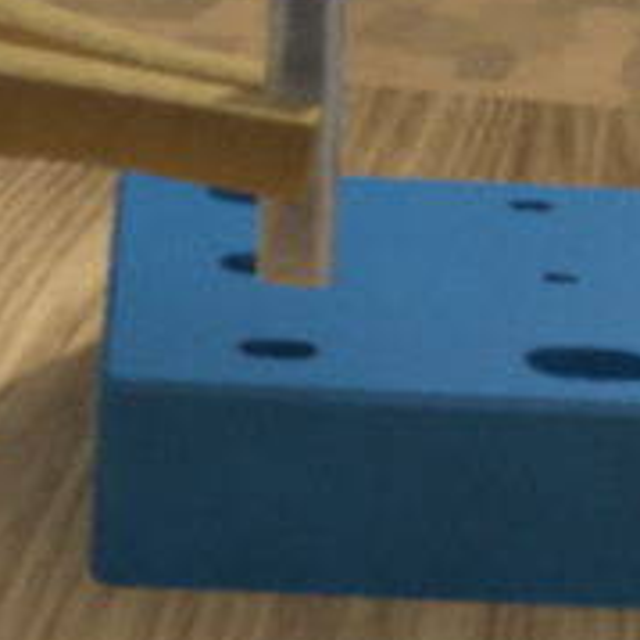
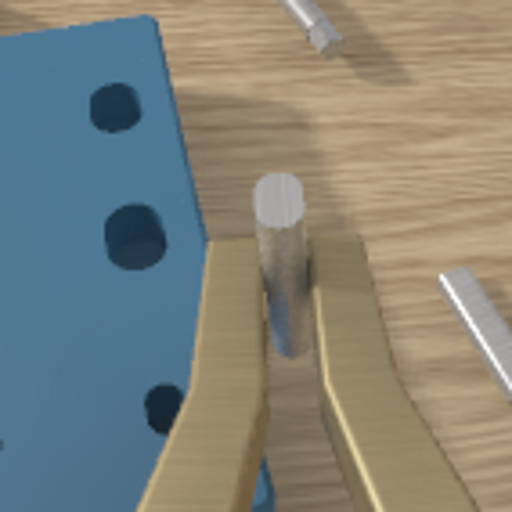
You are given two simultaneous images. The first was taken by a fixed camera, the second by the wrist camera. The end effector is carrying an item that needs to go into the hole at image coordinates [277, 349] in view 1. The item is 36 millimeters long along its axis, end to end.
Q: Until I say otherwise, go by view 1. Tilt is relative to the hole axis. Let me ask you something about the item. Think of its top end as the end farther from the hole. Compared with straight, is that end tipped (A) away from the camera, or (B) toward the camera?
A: A
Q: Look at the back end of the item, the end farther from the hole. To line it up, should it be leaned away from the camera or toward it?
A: Toward it
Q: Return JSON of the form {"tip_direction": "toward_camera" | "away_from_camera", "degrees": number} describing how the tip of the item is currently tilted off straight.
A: {"tip_direction": "toward_camera", "degrees": 3}
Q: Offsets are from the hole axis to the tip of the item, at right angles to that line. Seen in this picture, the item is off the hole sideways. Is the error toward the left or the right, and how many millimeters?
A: Toward the right, 1.8 mm
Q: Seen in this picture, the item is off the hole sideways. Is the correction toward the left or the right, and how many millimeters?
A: Toward the left, 1.8 mm
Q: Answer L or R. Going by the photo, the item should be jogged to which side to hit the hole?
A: L
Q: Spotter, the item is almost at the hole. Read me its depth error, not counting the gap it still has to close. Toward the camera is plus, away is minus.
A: +23.6 mm
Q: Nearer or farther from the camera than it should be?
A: nearer
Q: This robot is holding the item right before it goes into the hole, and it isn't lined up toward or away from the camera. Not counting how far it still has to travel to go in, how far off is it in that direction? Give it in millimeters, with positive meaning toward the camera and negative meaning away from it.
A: +23.6 mm
